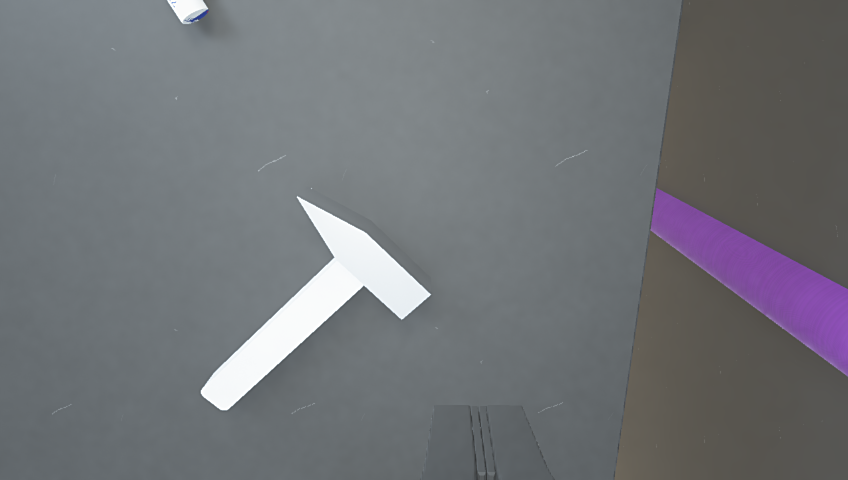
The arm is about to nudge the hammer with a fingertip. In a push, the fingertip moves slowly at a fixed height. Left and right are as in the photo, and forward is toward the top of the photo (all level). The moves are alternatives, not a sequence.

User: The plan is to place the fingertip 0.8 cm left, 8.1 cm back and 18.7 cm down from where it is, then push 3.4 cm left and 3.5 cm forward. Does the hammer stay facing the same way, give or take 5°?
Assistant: Yes

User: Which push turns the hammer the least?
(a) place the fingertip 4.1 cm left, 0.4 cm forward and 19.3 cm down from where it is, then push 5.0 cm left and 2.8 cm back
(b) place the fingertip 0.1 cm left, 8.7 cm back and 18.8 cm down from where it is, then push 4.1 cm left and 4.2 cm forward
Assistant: (b)

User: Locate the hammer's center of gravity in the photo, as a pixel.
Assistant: (364, 264)
